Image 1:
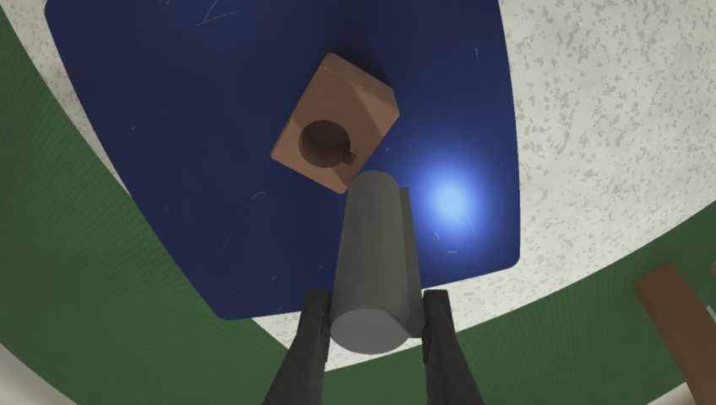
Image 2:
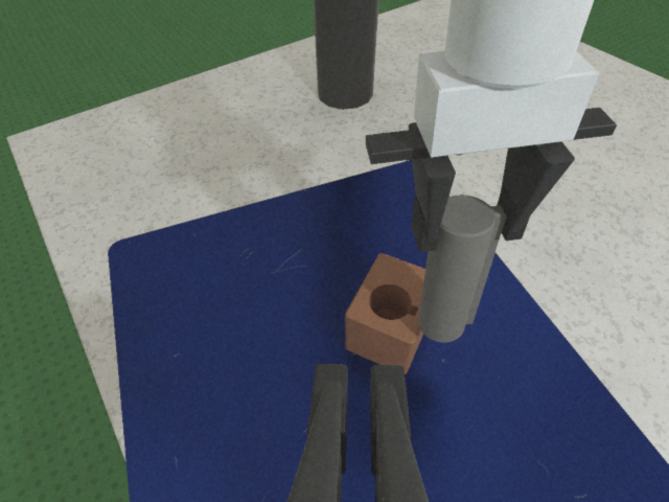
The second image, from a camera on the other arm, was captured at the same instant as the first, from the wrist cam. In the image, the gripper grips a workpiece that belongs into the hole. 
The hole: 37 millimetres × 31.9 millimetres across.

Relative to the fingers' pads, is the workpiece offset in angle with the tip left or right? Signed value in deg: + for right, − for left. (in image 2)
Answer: 0
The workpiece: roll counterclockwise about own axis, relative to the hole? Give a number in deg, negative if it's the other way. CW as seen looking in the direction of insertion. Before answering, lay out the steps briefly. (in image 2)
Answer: Across its tip, its midline runs from (416, 326) to (465, 320)
Matched to the hole, that would run from (417, 314) to (465, 332)
So it's rolled about 33° counterclockwise
Final answer: 33
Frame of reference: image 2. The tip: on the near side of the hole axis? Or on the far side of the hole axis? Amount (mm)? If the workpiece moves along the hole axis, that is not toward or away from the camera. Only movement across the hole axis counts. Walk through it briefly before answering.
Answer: Image 2: tip at (441, 323), hole at (390, 301)
Image 1: tip at (373, 192), hole at (324, 144)
Let g be the gap along the axis, d the offset away from image 2's camera, and s the offset to the right in image 2
s ≈ 38.5 mm
In image 2 it looks -9.4 mm out along the axis: 0.56 g + 0.83 d - 0.08 s = -9.4
In image 1 it looks 21.5 mm out along the axis: 0.42 g - 0.9 d + 0.12 s = 21.5
Solving: g = 9.8 mm, d = -14.2 mm
Final answer: 14.2 mm to the near side
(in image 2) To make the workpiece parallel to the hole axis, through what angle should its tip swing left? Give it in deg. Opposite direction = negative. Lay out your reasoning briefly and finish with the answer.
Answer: Tip at (441, 323)
50 mm back along its center line: (450, 279)
If it were straight, that would be at (454, 281)
The difference has a component of 4.3 px left
At about 1.69 px/mm, that's 4.3 / 1.69 = 2.5 mm
Its back end leans asin(2.5 / 50) = 3° that way, so its tip points right
Final answer: 3
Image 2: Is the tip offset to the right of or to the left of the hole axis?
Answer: Right
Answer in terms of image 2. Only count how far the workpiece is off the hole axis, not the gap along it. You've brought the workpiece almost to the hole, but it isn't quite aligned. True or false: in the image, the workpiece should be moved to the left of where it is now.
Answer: True
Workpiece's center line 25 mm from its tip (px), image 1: (373, 214)
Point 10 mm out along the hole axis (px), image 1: (322, 151)
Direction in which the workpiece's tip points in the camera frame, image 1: [0.05, -0.52, 0.85]
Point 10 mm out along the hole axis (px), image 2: (391, 293)
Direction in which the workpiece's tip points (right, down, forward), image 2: [0.06, 0.66, 0.75]
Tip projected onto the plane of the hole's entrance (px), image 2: (438, 330)
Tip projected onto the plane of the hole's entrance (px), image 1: (373, 184)
